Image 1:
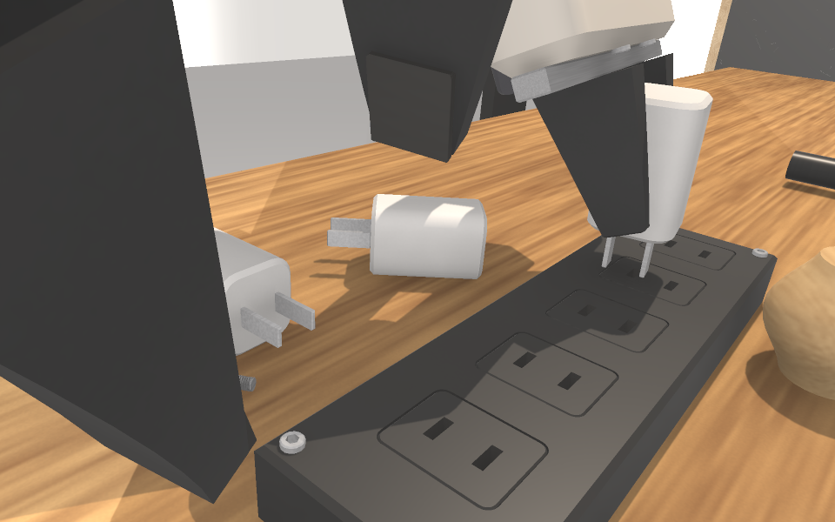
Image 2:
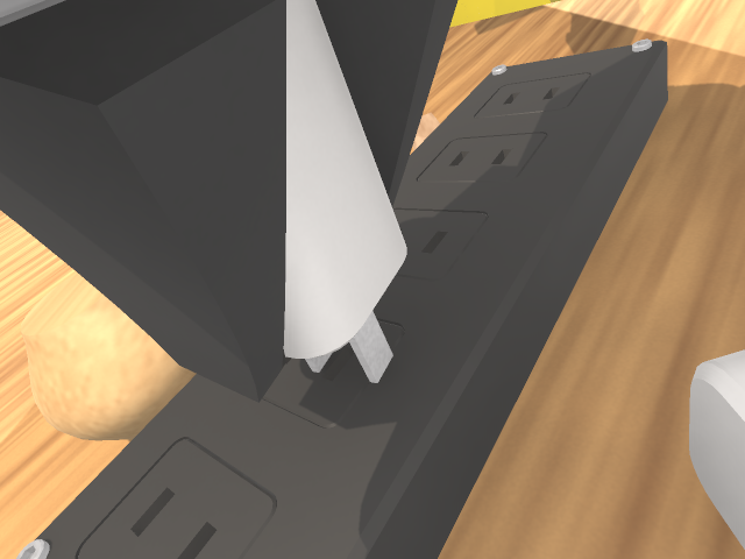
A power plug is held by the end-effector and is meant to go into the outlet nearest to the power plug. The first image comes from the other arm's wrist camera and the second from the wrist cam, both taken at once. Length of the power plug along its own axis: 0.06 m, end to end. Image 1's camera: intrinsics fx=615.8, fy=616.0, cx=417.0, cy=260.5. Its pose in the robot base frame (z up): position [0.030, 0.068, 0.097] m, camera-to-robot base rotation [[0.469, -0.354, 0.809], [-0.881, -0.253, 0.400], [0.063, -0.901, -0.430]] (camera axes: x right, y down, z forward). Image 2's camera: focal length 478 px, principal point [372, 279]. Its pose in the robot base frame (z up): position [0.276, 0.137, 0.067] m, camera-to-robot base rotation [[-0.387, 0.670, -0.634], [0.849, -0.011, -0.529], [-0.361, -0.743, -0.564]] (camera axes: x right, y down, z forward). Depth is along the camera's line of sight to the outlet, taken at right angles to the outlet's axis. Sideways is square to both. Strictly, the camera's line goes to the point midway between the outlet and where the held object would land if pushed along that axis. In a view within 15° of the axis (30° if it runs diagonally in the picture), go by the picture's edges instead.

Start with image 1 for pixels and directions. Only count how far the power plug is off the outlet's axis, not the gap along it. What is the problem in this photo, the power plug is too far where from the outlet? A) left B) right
A
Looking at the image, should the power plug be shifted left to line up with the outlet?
No
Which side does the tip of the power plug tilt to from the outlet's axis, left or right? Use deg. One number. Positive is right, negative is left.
+0.9
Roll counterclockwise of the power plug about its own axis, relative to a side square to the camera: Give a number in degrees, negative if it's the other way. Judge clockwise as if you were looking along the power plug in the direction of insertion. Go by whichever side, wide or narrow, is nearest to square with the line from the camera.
-9.3
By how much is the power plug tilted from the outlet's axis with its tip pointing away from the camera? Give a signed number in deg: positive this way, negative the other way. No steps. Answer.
+1.9
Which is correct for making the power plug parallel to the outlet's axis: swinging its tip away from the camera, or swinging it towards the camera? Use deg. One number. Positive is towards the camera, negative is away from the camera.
+1.9
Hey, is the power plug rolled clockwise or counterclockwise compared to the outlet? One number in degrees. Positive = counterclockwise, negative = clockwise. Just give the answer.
+8.8
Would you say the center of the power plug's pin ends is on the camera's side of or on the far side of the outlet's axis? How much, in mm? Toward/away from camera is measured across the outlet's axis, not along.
2.4 mm to the far side
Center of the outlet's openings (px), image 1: [652, 279]
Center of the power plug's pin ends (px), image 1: [624, 269]
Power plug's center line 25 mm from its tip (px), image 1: [638, 201]
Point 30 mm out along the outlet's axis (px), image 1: [673, 194]
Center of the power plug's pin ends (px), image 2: [352, 365]
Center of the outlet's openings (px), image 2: [315, 355]
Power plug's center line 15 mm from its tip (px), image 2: [319, 303]
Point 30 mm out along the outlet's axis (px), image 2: [234, 230]
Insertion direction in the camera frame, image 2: [0.36, 0.74, 0.56]
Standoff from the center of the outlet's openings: 0.3 mm
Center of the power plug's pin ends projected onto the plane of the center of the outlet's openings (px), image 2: [353, 366]
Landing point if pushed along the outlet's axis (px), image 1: [624, 270]
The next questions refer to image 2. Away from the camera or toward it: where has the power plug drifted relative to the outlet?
Toward it
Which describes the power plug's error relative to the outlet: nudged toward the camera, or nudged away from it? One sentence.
It's nudged toward the camera.
